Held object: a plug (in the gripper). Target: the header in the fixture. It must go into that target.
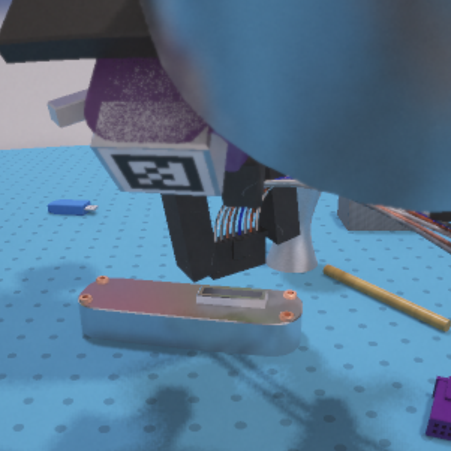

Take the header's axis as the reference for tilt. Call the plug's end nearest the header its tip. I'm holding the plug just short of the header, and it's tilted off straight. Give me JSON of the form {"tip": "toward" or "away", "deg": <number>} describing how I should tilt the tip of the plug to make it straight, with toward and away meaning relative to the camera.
{"tip": "toward", "deg": 5}
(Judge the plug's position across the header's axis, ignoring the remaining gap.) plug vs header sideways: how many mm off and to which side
2 mm, right
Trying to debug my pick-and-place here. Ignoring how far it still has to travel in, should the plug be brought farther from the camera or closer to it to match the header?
Farther
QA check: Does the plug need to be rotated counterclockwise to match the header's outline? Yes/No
No
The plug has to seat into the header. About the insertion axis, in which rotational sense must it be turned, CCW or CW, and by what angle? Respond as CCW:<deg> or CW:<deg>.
CW:40
